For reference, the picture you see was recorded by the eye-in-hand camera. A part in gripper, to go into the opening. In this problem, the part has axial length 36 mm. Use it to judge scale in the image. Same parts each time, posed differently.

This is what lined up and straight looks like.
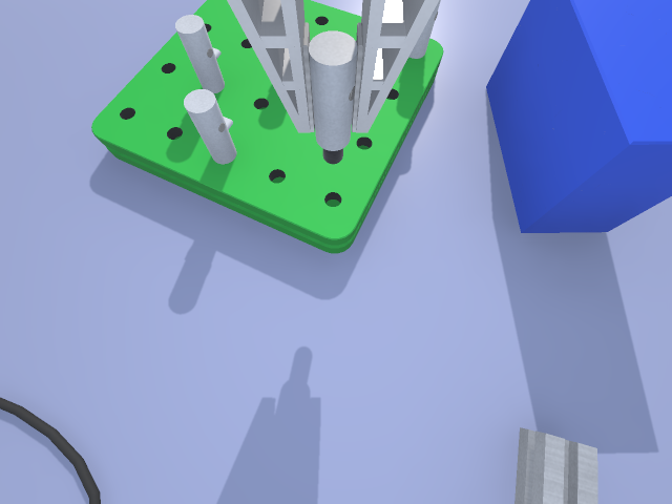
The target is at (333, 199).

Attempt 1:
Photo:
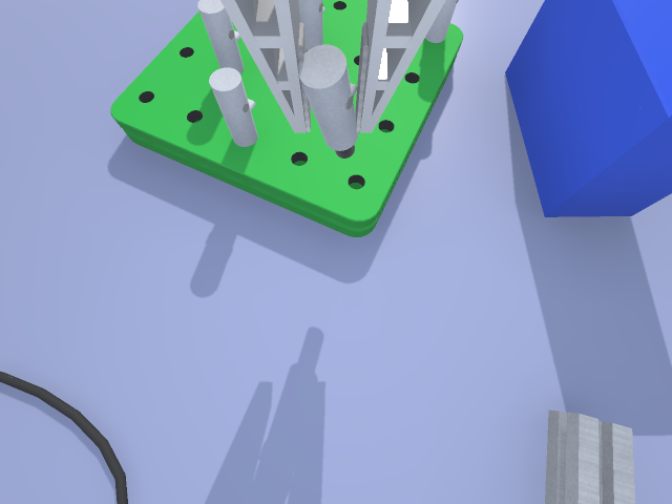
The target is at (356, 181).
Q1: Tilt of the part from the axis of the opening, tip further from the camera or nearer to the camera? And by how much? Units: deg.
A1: 12° further

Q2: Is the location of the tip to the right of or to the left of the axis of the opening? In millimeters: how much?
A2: 4.8 mm left

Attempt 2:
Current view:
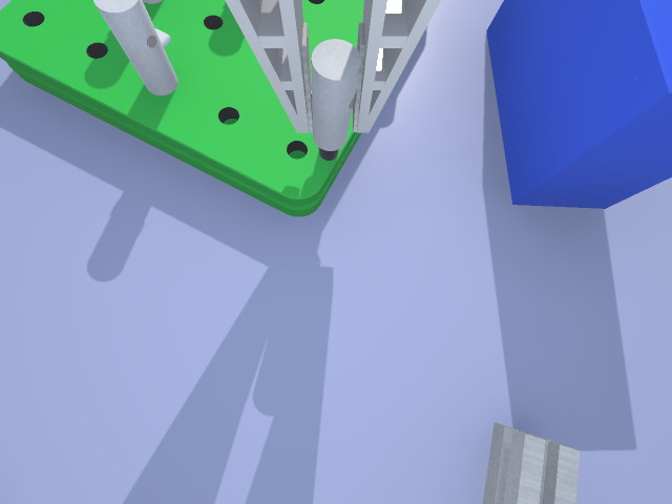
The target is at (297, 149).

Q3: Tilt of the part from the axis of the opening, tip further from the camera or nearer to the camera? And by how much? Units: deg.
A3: 2° further

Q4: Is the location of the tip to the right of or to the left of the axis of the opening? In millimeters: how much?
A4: 10.0 mm right

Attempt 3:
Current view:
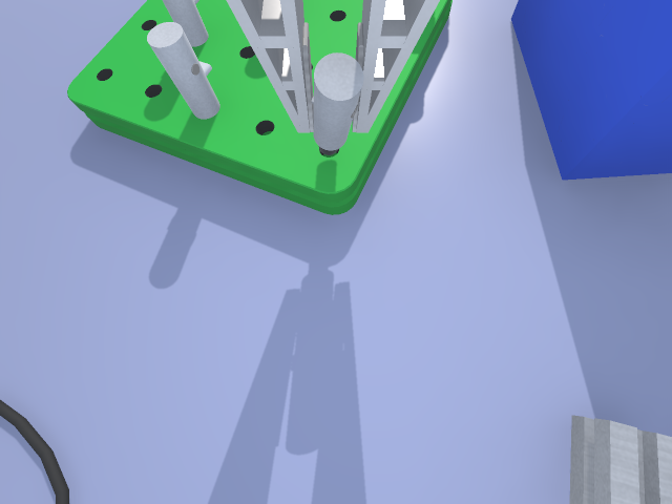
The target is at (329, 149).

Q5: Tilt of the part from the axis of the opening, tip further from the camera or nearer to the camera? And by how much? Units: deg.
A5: 18° further

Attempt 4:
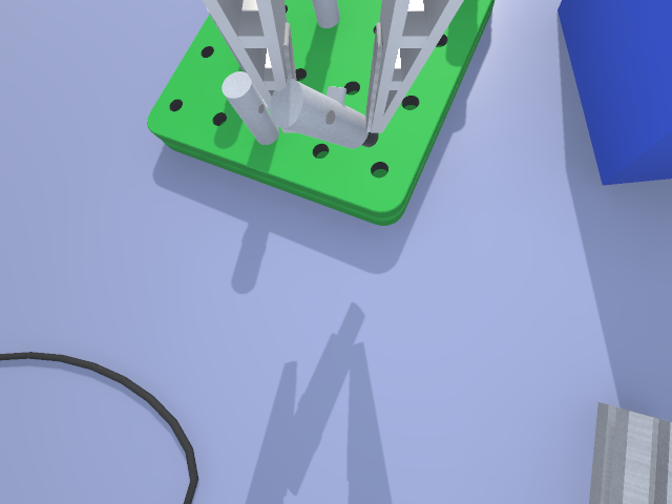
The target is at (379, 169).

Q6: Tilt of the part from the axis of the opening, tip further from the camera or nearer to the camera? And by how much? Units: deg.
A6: 16° further

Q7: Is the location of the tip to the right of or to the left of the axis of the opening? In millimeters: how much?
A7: 1.7 mm left

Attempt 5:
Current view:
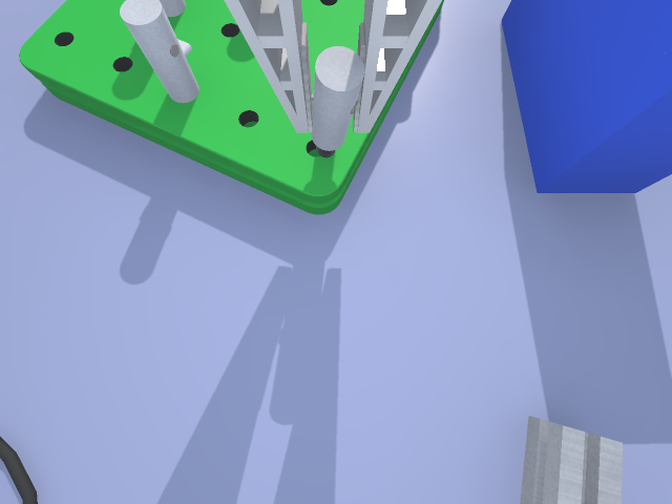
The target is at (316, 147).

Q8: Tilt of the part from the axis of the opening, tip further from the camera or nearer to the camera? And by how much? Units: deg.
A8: 8° further

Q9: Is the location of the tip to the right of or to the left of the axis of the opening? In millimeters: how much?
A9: 3.0 mm right

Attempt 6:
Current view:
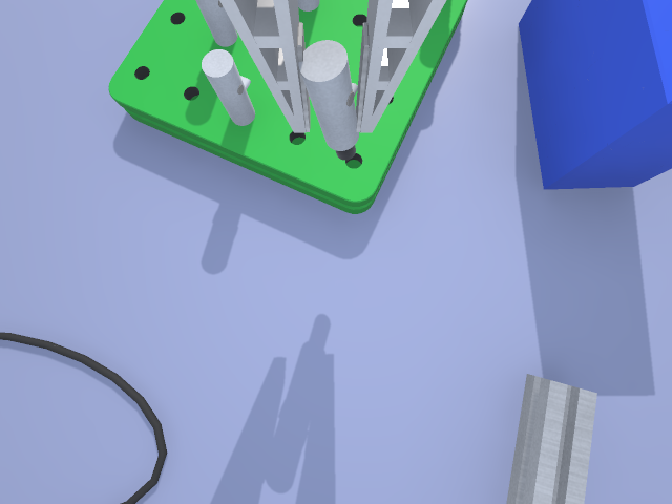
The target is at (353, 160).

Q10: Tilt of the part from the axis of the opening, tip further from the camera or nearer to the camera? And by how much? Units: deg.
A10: 2° nearer

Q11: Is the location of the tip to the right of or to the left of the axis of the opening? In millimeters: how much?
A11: 2.8 mm left
